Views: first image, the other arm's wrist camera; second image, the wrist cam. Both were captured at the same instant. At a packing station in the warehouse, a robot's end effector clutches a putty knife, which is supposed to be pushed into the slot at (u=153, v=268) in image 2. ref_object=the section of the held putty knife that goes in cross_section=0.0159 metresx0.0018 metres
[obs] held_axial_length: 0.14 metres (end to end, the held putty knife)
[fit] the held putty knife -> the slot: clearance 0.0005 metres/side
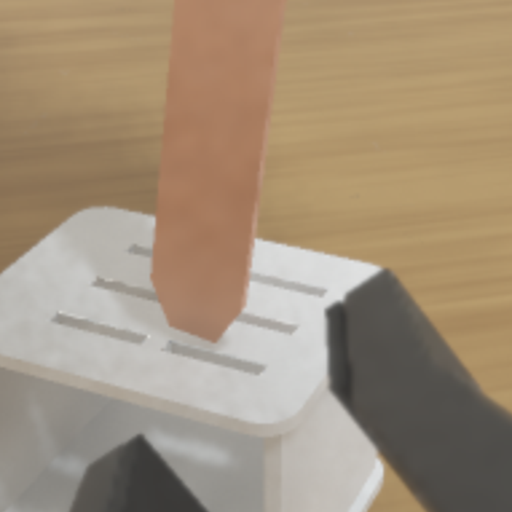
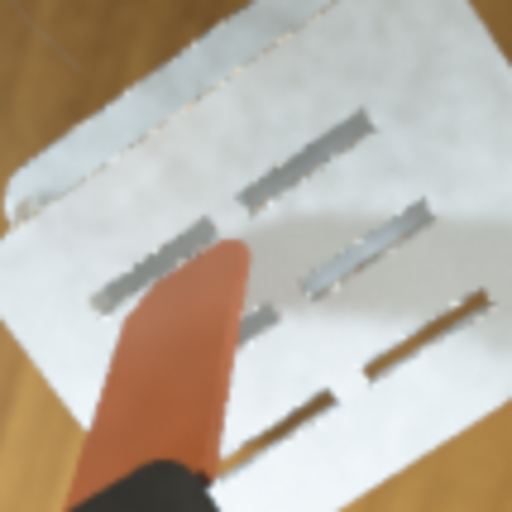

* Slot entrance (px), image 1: [214, 357]
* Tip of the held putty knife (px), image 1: [193, 333]
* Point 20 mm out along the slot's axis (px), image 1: [211, 246]
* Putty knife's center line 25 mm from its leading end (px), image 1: [208, 199]
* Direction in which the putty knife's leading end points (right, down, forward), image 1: [-0.13, 0.86, 0.50]
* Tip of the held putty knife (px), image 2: [192, 262]
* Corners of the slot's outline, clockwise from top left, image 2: [86, 300], [207, 216], [221, 236], [100, 319]
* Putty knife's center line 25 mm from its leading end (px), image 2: [174, 339]
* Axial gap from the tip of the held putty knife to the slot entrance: 2 mm
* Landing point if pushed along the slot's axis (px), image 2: [192, 257]
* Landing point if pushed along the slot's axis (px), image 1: [193, 346]

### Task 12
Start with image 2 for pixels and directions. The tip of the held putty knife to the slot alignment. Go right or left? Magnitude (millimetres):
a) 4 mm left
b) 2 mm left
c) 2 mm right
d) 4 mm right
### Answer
a

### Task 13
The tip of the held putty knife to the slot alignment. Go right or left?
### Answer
Left

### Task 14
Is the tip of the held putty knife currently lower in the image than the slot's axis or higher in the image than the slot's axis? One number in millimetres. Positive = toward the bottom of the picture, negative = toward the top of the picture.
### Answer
-1

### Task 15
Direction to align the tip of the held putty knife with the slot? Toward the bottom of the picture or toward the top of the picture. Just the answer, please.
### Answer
Down

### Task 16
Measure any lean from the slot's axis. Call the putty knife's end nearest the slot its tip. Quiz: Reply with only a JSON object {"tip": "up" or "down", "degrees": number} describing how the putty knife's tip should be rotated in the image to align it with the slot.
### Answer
{"tip": "down", "degrees": 4}

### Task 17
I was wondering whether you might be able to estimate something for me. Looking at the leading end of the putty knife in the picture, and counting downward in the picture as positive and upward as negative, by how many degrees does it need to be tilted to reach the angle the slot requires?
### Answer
+4°

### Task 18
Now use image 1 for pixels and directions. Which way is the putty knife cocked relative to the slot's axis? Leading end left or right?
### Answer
Left

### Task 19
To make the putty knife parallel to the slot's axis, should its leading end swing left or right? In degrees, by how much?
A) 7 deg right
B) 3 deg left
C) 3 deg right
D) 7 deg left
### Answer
A
